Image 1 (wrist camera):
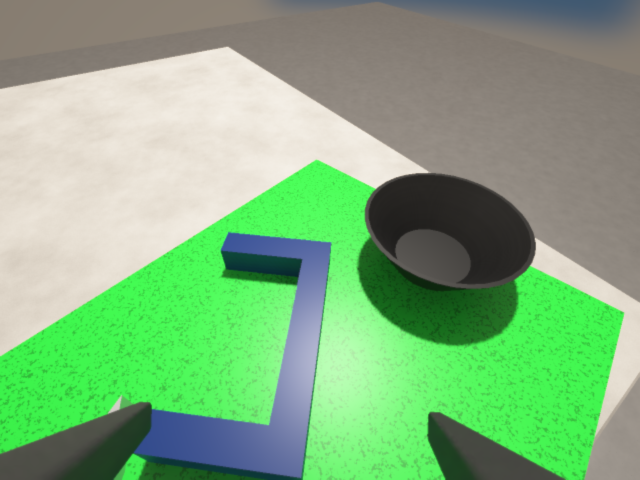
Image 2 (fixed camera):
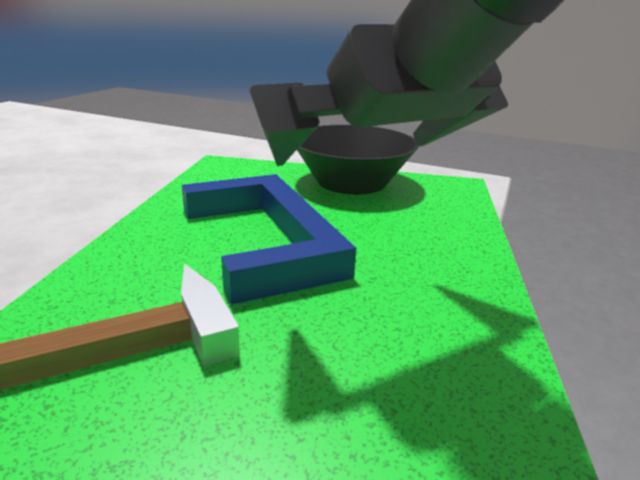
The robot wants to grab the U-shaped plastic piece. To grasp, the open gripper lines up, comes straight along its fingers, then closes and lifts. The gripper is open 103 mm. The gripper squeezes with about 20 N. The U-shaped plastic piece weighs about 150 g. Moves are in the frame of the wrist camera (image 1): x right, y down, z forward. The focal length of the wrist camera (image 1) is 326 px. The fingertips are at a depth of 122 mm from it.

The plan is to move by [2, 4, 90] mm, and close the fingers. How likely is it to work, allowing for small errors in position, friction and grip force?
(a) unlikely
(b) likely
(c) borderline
c

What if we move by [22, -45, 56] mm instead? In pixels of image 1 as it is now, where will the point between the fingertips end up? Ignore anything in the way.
[339, 280]

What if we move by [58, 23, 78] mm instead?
[396, 388]

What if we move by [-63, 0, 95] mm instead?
[207, 341]

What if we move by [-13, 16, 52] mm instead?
[273, 395]

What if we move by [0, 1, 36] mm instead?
[296, 382]

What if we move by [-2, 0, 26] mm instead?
[291, 388]

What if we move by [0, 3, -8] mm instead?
[287, 441]
